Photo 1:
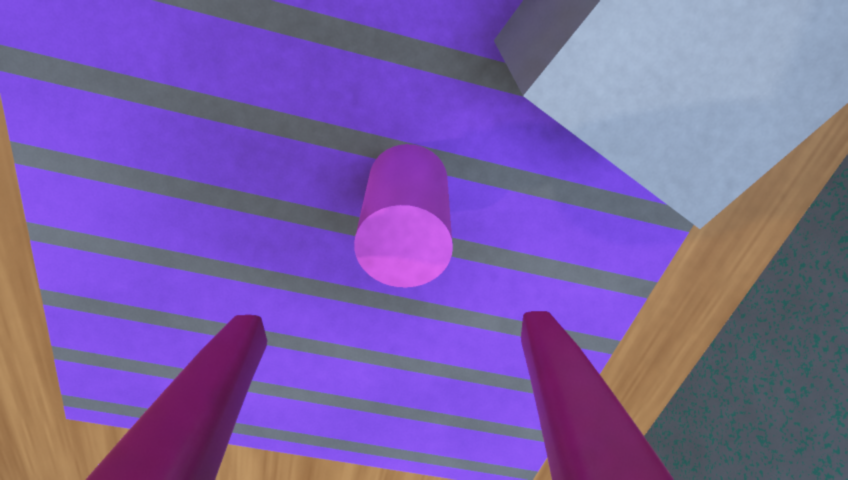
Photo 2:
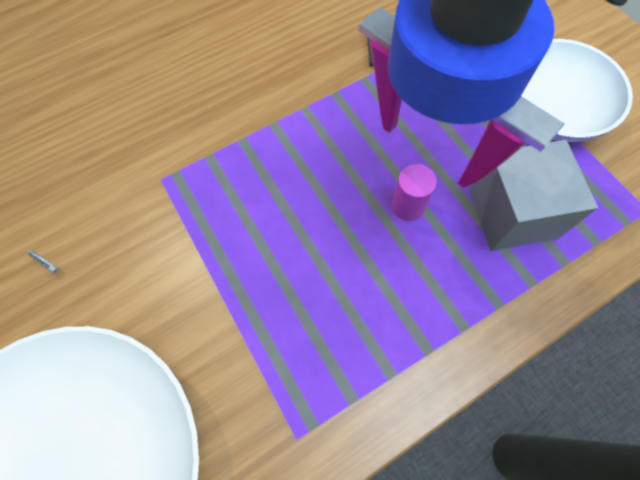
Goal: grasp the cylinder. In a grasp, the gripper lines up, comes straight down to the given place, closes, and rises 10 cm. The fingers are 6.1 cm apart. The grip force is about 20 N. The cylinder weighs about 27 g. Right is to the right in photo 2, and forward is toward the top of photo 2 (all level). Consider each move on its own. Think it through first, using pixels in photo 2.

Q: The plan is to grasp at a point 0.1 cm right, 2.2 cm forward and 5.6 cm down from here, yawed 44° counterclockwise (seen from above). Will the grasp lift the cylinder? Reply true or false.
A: Open fingertips: (376, 168) and (448, 167)
Their height above the table: 2.5 cm
Way in: clear.
Between the pads: nothing. They close 0.3 cm to the side of it.
Answer: false

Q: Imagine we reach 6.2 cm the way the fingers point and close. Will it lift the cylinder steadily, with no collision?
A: Open fingertips: (384, 173) and (440, 216)
Their height above the table: 1.9 cm
Way in: clear.
The fingers overlap it by 2.6 cm from their tips.
Width at the pads: 2.8 cm
Once gripped, the pads press on it head-on.
Weight: about 27 g
Center of mass: (412, 194), 0.1 cm horizontally from the middle of where it's gripped
The pads can hold that.
Answer: Yes

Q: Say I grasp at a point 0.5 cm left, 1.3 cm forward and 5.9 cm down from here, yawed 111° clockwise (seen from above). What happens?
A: Open fingertips: (373, 193) and (436, 165)
Their height above the table: 2.3 cm
Way in: clear.
The fingers overlap it by 2.3 cm from their tips.
They meet a corner or a slope.
That's too steep for friction to hold.
Answer: It slips out as the fingers close.

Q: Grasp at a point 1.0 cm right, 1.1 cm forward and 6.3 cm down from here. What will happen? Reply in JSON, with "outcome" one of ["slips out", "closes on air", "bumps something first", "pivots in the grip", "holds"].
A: Open fingertips: (395, 162) and (451, 205)
Their height above the table: 1.8 cm
Way in: clear.
The fingers overlap it by 2.7 cm from their tips.
They meet a corner or a slope.
That's too steep for friction to hold.
Answer: {"outcome": "slips out"}

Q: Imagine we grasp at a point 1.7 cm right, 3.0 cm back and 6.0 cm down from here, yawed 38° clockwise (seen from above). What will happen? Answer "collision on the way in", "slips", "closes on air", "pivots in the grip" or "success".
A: Open fingertips: (427, 192) and (445, 260)
Their height above the table: 2.1 cm
Way in: a finger hits the cylinder at (434, 175).
Answer: collision on the way in
